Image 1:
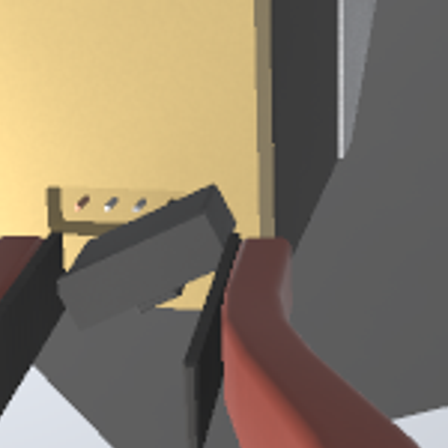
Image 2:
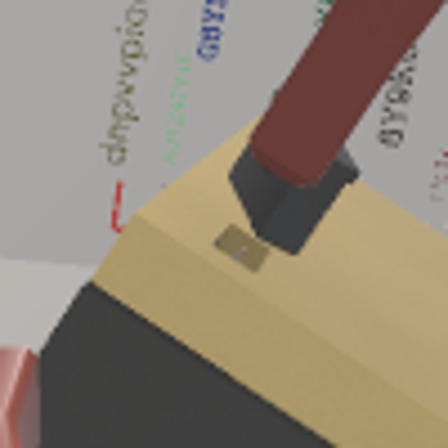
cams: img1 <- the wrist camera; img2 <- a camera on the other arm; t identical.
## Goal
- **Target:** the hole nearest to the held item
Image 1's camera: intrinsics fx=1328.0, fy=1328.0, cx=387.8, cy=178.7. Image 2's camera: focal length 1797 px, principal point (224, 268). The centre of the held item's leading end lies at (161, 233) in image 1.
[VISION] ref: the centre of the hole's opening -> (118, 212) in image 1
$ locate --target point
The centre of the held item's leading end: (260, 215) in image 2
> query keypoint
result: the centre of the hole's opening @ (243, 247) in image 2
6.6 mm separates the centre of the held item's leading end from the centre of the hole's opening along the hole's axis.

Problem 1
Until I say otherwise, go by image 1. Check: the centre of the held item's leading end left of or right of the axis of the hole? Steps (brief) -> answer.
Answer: Leading end at (161, 233), hole at (118, 212)
Gap along the axis ≈ 6.6 mm
Pushed straight in, it lands at (173, 217)
Its miss has a component of 55.6 px right
Scale that way ≈ 7.07 px/mm
Offset = 55.6 / 7.07 = 7.9 mm
Answer: Right

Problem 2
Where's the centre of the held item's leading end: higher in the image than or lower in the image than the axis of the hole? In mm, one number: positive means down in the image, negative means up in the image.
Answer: +0.4

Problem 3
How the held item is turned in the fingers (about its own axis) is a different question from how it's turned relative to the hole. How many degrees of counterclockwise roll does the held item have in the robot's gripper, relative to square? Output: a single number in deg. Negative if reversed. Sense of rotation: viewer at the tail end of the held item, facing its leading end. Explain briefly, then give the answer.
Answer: Across its leading end, its midline runs from (149, 211) to (173, 254)
Square in the fingers, that would run from (160, 209) to (162, 256)
So it's rolled about 26° counterclockwise
Answer: +26

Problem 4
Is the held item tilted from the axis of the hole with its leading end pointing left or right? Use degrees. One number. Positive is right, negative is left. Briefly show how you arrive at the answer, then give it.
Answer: Leading end at (161, 233)
10 mm back along its center line: (147, 260)
If it were straight, that would be at (140, 260)
The difference has a component of 7.0 px right
At about 7.75 px/mm, that's 7.0 / 7.75 = 0.9 mm
Its tail end leans asin(0.9 / 10) = 5° that way, so its leading end points left
Answer: -5

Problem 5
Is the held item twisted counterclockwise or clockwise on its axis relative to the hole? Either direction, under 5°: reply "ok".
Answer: Counterclockwise

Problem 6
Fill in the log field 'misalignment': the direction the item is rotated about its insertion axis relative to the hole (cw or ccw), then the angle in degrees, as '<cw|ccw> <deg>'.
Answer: ccw 26

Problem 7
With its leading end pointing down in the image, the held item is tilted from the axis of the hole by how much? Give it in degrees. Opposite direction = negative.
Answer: 0

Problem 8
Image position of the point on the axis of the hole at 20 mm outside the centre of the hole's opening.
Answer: (71, 264)

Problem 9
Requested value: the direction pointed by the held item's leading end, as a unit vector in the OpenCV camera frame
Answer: [0.01, -0.30, 0.95]

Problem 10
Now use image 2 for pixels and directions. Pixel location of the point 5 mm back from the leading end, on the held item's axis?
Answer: (280, 185)

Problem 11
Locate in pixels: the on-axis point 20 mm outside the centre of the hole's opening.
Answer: (321, 129)

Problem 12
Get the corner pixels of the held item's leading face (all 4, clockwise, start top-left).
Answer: (225, 174), (265, 194), (297, 258), (255, 238)

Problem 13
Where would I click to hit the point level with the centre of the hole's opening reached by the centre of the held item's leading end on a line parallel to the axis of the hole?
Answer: (233, 255)
